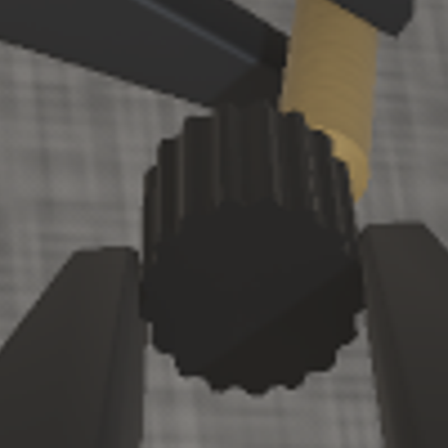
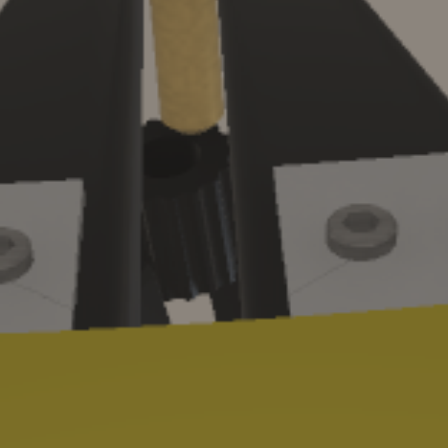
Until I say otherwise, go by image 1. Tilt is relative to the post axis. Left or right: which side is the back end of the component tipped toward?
Right
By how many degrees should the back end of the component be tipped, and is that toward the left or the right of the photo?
6°, toward the left.
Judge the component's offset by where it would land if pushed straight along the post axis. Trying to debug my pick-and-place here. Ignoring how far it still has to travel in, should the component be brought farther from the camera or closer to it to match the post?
Closer
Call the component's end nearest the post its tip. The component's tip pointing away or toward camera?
away
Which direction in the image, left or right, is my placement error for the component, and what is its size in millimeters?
Left, 4.7 mm
